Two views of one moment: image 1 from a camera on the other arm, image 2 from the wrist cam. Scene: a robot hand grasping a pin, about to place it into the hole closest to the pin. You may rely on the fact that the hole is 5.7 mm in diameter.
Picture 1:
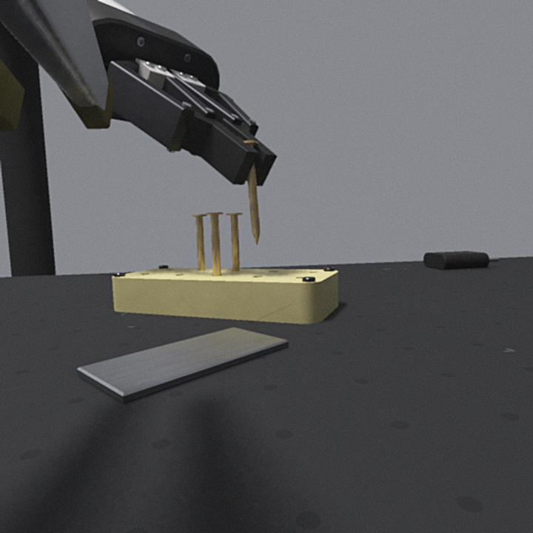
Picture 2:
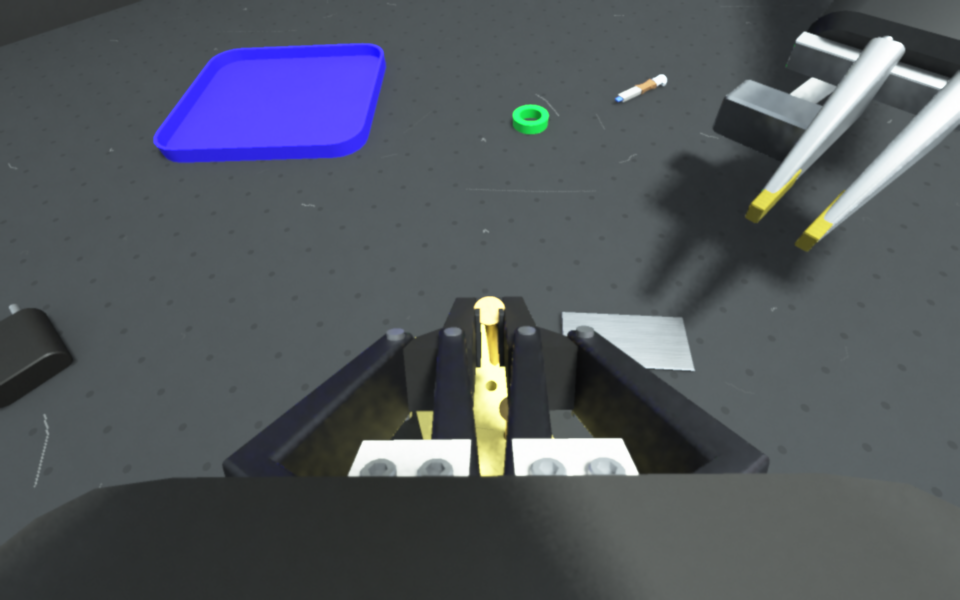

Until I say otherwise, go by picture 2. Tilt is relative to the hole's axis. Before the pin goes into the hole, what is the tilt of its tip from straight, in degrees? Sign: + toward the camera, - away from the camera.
-6°
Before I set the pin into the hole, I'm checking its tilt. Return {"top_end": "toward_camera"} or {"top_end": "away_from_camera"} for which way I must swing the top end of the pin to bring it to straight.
{"top_end": "away_from_camera"}
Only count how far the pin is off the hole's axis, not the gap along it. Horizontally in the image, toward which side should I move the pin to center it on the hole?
The left.
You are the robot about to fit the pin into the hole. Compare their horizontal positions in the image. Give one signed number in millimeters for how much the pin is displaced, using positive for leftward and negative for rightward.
-1.9 mm
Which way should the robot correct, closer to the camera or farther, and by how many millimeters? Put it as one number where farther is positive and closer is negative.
-2.3 mm
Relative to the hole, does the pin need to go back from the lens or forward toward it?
Forward toward the lens, 2.3 mm.
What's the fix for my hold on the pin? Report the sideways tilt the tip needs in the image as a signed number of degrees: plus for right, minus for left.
-2°
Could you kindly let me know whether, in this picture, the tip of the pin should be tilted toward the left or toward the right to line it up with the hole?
The tip should be tilted toward the left.
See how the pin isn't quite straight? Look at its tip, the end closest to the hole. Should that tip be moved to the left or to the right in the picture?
Left
